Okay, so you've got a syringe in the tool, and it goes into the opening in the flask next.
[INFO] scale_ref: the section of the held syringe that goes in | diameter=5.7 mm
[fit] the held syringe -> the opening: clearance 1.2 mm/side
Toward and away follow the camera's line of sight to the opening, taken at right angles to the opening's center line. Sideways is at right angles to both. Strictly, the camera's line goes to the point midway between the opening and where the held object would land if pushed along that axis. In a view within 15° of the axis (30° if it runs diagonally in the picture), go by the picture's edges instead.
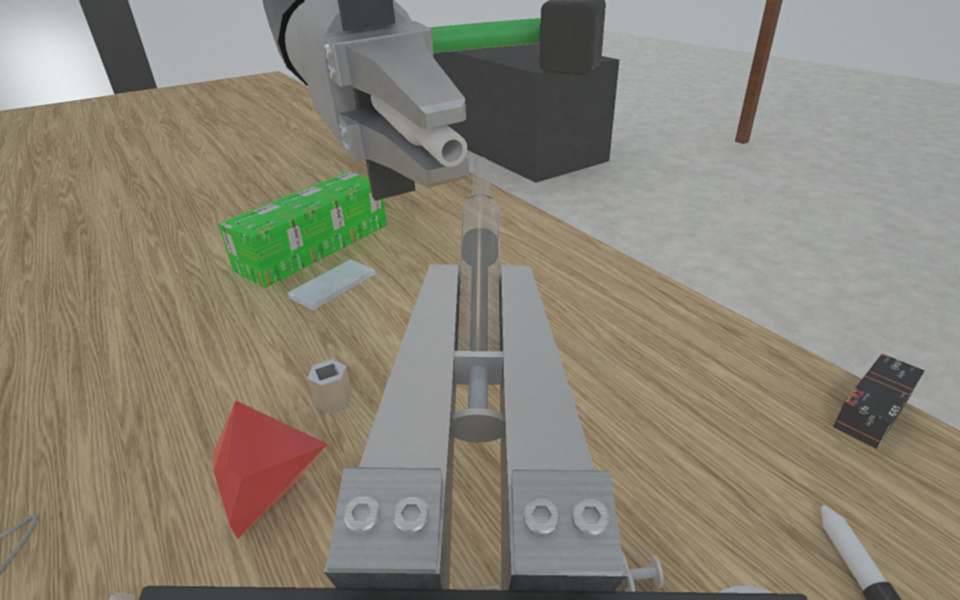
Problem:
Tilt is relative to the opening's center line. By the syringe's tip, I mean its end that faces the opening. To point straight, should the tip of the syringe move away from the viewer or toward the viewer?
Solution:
toward

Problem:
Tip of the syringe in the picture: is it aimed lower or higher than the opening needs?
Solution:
higher

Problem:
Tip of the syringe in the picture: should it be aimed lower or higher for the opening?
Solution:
lower

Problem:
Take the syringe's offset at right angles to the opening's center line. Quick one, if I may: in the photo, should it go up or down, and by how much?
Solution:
Down, 3 mm

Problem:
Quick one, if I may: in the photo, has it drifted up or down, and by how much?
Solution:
Up, 3 mm
